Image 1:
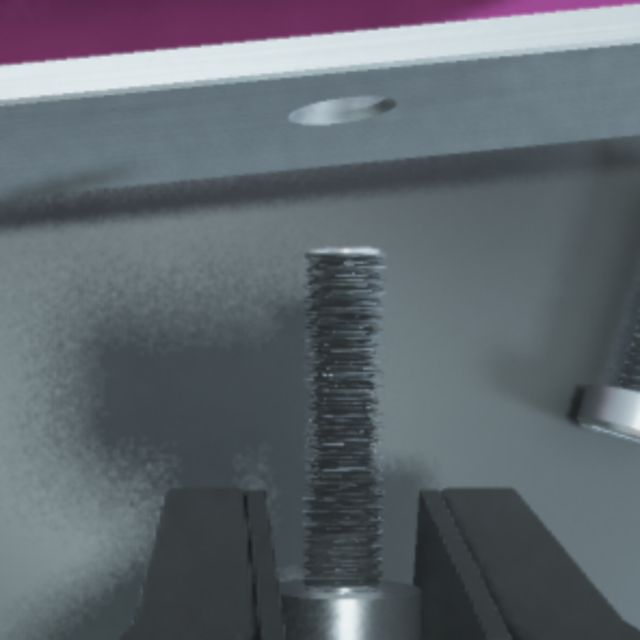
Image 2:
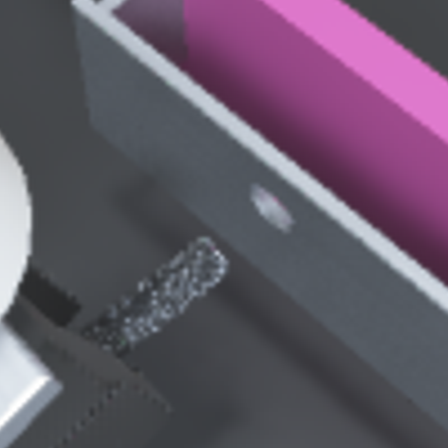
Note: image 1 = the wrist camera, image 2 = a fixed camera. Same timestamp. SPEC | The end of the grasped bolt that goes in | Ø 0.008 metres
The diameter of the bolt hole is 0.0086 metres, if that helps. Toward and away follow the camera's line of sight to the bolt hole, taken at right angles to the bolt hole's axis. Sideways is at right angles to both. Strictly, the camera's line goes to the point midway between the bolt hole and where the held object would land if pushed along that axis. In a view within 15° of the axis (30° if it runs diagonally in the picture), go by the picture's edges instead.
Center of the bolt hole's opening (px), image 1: [342, 111]
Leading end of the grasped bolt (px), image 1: [345, 252]
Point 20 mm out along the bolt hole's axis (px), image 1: [362, 321]
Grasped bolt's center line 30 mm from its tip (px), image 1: [342, 565]
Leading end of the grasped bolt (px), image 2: [214, 255]
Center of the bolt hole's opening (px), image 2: [271, 208]
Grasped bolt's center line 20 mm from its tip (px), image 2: [123, 327]
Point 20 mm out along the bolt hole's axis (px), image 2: [191, 286]
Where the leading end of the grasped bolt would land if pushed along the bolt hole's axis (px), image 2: [266, 204]
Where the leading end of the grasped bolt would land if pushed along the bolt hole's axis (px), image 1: [331, 111]

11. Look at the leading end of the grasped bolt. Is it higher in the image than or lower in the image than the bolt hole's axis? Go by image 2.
Higher

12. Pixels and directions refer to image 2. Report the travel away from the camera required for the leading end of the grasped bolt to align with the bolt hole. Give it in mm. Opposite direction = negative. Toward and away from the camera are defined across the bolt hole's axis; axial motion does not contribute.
-0.3

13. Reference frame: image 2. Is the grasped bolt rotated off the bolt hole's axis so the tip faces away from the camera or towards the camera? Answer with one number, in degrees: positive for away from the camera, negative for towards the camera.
-2

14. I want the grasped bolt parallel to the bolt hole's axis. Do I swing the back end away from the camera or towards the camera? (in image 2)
Towards

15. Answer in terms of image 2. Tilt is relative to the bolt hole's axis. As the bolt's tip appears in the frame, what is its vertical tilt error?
Tip tilted down

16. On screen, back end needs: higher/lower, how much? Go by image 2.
Lower, 6°

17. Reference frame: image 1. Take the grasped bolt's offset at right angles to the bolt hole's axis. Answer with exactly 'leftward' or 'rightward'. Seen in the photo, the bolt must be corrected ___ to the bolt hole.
rightward

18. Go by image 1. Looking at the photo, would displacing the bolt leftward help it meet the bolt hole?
No
